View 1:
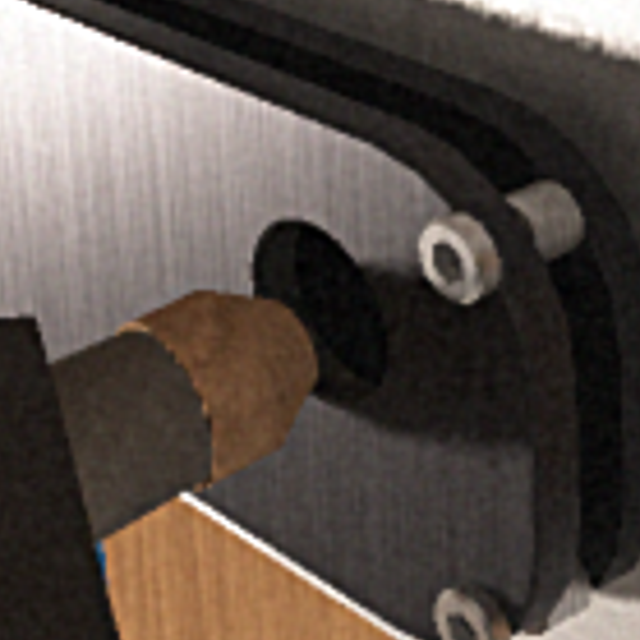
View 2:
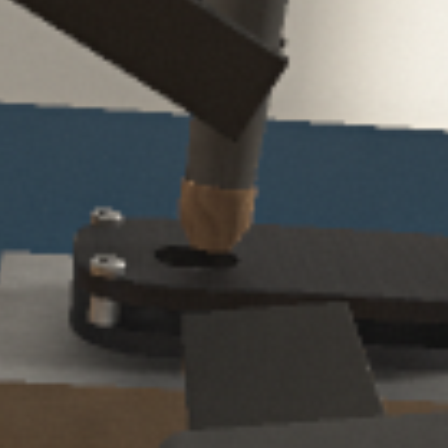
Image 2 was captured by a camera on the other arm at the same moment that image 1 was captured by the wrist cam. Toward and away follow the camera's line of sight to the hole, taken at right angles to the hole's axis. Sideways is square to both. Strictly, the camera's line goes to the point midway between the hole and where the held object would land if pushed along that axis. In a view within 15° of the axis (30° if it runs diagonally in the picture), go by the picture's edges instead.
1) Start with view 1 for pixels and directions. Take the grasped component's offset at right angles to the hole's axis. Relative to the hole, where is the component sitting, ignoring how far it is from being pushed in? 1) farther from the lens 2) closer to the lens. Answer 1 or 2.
1
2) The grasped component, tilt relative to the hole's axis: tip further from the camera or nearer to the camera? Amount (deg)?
Nearer, 6°
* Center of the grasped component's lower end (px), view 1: [286, 344]
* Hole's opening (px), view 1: [317, 313]
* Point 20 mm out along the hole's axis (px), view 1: [100, 408]
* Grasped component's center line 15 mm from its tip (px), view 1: [121, 426]
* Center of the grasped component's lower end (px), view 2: [210, 247]
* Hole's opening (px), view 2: [196, 257]
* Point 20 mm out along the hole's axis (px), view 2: [205, 142]
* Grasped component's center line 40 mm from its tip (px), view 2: [242, 15]
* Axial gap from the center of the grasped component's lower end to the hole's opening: 1 mm
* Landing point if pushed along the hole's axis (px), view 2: [209, 252]
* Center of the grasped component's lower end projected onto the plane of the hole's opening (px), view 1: [296, 339]
